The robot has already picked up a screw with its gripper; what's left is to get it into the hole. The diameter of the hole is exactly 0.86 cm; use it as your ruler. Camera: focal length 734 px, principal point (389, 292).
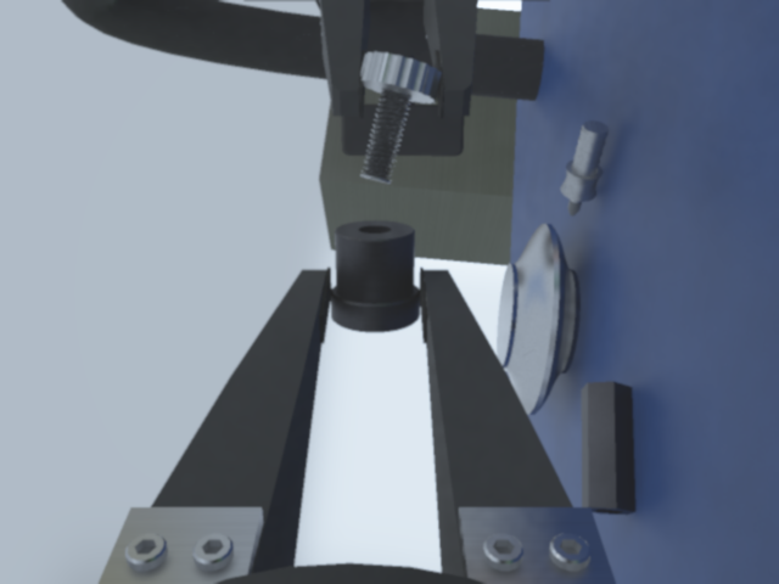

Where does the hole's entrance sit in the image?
(374, 229)
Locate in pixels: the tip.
(375, 180)
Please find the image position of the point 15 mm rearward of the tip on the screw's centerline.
(390, 119)
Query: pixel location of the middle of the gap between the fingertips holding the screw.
(401, 103)
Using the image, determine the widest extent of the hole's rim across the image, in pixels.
33
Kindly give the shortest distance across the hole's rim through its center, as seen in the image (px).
8
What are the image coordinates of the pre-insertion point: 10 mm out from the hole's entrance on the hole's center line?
(374, 190)
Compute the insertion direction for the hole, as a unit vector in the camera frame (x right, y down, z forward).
[0.00, 0.95, 0.32]
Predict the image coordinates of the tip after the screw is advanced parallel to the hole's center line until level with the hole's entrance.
(375, 233)
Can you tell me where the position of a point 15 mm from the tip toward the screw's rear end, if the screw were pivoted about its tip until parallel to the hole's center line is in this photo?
(374, 117)
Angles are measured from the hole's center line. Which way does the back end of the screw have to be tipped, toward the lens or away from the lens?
Toward the lens
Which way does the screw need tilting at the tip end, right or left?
Right
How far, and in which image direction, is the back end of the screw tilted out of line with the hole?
14° to the right
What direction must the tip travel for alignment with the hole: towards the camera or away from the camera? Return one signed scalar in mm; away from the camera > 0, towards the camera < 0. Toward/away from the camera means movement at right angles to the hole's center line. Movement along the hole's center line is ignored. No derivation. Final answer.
3.8
